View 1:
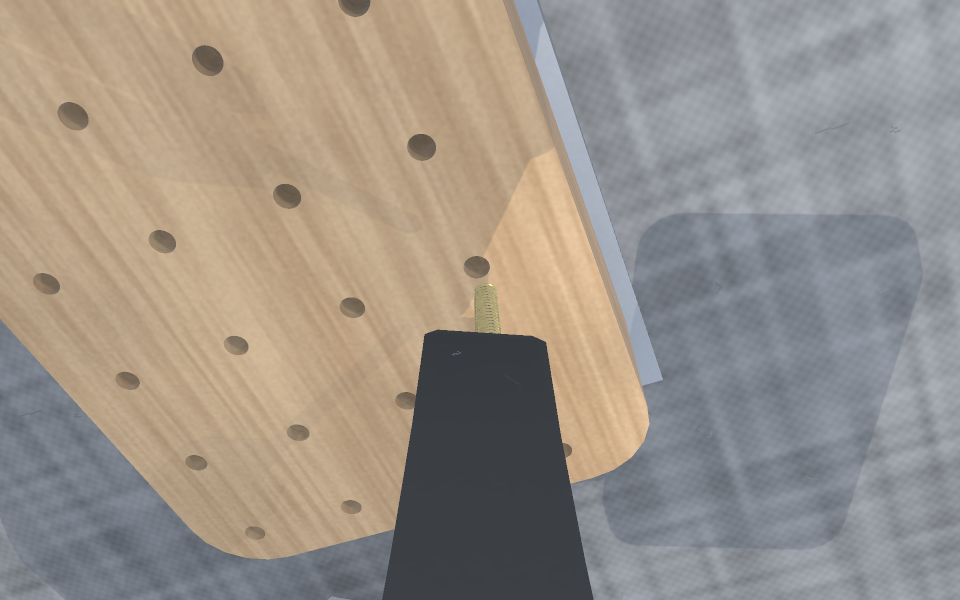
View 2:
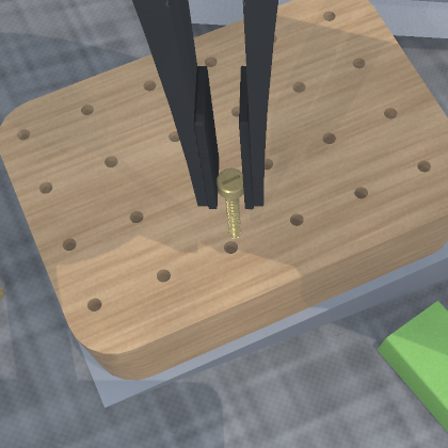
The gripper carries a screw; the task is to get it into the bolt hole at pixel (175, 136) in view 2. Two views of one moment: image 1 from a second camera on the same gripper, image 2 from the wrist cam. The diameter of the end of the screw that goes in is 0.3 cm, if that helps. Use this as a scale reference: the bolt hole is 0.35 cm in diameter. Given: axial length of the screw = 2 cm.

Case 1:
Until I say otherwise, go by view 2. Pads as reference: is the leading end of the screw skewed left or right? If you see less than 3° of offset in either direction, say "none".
none

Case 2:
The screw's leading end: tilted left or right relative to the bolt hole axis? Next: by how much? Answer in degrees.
Left, 1°

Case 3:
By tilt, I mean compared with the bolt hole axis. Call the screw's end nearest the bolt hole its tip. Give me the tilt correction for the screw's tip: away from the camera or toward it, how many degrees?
Toward the camera, 2°

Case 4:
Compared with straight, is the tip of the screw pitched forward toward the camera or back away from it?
The tip is pitched back away from the camera.

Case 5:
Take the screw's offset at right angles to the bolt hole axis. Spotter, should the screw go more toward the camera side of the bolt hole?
No

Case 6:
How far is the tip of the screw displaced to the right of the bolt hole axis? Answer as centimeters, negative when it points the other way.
1.03

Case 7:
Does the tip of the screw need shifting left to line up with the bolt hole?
Yes
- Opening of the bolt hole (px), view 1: x=236, y=345
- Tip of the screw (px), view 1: x=485, y=292
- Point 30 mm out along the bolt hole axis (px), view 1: x=167, y=514
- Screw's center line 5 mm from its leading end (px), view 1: x=487, y=315
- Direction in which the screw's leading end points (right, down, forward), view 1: [-0.03, -0.55, 0.83]
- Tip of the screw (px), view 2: x=234, y=233
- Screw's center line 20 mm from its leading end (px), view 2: x=231, y=180
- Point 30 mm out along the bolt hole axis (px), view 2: x=152, y=34
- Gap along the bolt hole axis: 0.79 cm
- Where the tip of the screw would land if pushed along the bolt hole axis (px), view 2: x=236, y=251
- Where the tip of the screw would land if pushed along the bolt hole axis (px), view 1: x=485, y=258
